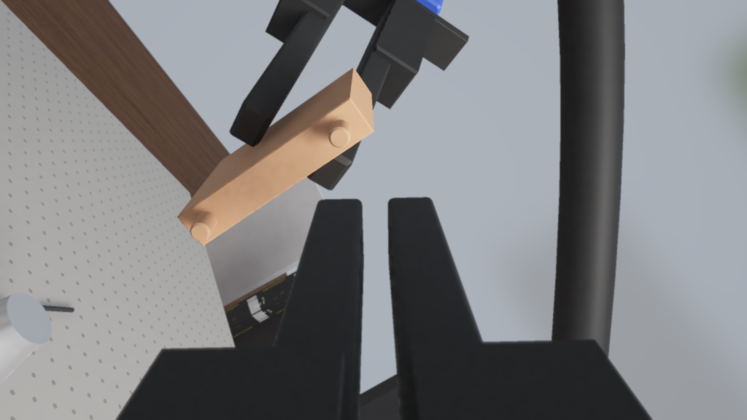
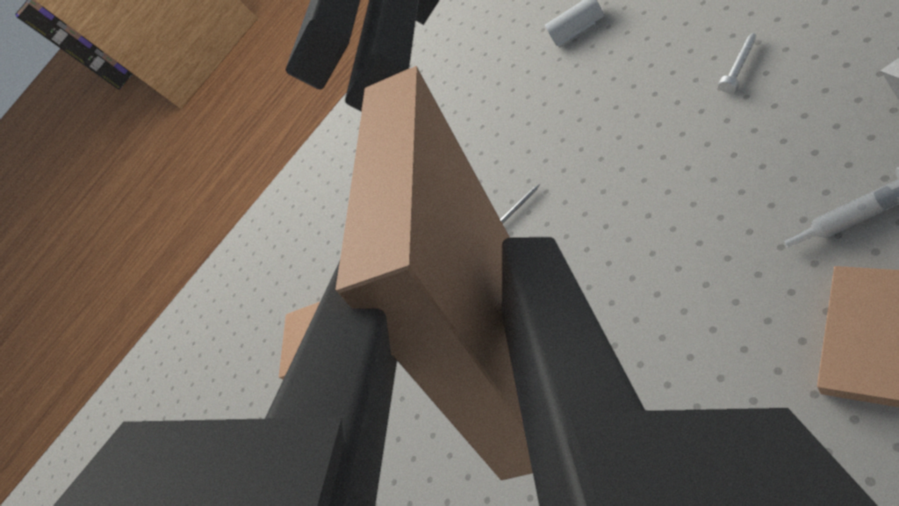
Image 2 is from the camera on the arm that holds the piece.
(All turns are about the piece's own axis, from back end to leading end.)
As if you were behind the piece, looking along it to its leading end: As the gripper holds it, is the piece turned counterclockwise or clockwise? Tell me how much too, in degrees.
counterclockwise, 24°
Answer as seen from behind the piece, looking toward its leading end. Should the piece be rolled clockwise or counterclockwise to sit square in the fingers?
clockwise
